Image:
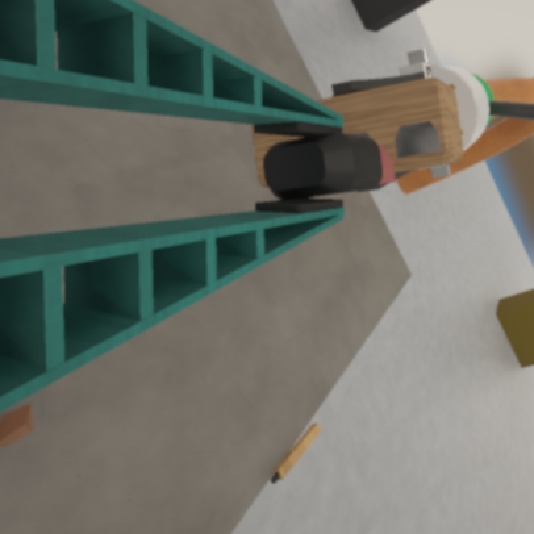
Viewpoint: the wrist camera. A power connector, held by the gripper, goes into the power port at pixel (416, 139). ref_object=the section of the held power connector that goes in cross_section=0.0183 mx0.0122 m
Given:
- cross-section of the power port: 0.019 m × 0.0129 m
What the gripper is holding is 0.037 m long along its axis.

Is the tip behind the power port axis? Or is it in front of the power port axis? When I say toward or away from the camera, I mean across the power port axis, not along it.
Behind
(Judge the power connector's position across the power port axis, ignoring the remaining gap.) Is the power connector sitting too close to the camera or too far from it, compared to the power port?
Too far
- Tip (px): (367, 167)
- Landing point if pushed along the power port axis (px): (407, 166)
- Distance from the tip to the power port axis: 12.0 mm
